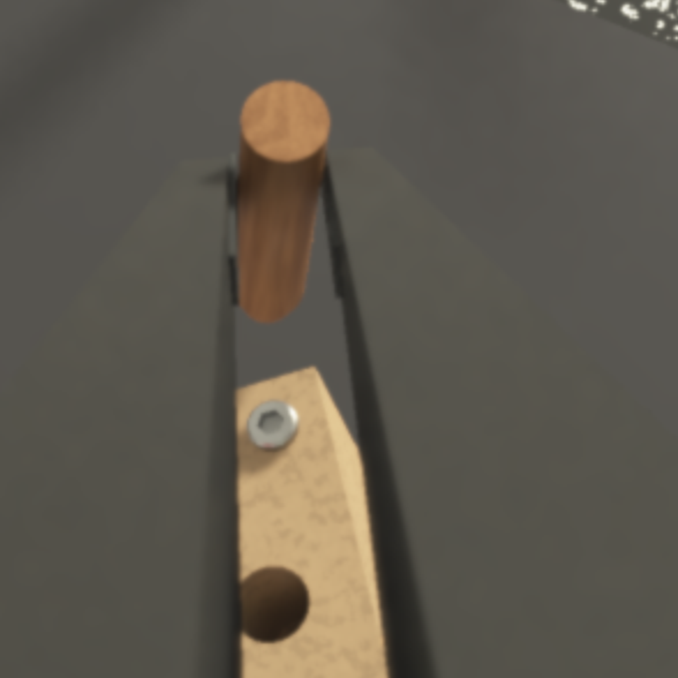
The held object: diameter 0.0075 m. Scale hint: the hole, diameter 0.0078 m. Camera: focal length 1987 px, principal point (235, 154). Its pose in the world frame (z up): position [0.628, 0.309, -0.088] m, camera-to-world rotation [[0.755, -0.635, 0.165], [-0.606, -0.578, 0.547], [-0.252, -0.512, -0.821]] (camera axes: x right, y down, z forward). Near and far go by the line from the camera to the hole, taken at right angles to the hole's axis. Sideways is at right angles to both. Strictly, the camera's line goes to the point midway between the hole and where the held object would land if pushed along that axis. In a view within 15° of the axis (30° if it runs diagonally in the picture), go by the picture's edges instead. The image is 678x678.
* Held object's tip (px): (266, 299)
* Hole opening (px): (270, 604)
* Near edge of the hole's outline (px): (289, 637)
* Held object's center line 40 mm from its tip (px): (283, 138)
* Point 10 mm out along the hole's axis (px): (245, 569)
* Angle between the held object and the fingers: 42°
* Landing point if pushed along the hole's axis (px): (273, 312)
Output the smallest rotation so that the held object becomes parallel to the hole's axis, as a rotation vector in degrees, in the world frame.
[-16, -8, 0]
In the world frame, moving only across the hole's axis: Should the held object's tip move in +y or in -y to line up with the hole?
-y
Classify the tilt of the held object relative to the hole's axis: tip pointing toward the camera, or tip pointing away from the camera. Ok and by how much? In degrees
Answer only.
Away, 14°
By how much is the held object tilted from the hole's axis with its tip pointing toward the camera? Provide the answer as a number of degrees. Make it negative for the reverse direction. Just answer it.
-14
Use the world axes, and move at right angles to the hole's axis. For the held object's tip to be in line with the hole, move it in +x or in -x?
-x
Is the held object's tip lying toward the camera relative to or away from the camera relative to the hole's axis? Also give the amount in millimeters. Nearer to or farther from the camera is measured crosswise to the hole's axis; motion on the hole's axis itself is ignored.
Away, 27.7 mm
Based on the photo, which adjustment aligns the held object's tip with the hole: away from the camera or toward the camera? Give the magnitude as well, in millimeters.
Toward, 27.7 mm
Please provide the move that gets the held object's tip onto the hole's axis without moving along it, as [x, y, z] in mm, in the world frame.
[-20.4, -24.4, 0.0]
